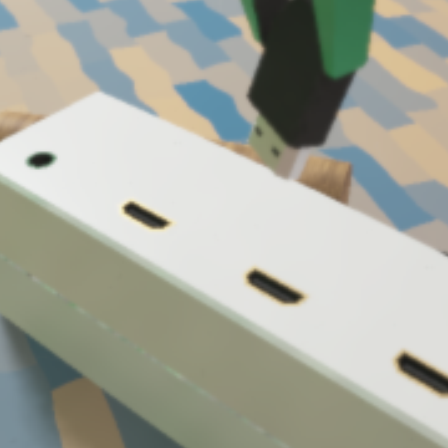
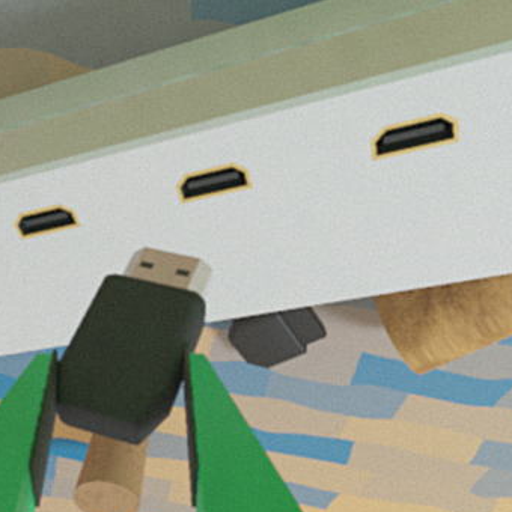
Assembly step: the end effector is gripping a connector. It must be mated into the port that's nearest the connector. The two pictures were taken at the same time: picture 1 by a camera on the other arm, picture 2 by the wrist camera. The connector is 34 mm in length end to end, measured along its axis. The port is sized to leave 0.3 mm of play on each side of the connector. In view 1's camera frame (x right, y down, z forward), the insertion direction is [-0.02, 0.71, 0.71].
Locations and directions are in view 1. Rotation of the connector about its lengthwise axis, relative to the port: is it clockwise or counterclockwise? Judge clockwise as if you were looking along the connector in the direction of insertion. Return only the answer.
Clockwise

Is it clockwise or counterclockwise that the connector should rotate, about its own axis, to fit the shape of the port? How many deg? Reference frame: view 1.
Counterclockwise, 18°

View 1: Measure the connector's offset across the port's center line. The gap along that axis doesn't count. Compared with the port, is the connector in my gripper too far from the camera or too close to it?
It's too close to the camera.

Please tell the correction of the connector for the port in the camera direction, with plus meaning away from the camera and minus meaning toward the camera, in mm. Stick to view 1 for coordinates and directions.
+6.7 mm

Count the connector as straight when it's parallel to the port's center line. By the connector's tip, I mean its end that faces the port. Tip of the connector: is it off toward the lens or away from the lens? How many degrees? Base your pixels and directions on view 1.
Away from the lens, 4°
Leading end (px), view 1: (269, 157)
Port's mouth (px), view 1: (272, 287)
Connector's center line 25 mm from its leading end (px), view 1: (312, 49)
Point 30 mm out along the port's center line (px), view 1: (279, 177)
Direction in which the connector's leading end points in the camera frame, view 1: [-0.28, 0.62, 0.73]
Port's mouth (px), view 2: (212, 182)
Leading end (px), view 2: (173, 260)
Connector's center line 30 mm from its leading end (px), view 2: (107, 403)
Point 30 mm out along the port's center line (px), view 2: (201, 259)
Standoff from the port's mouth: 39.0 mm
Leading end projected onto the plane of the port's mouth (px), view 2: (194, 157)
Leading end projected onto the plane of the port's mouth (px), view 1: (262, 307)

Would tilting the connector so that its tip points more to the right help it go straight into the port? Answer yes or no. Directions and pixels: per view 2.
no

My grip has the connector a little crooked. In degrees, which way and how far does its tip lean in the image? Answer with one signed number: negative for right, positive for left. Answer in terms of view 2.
-11°
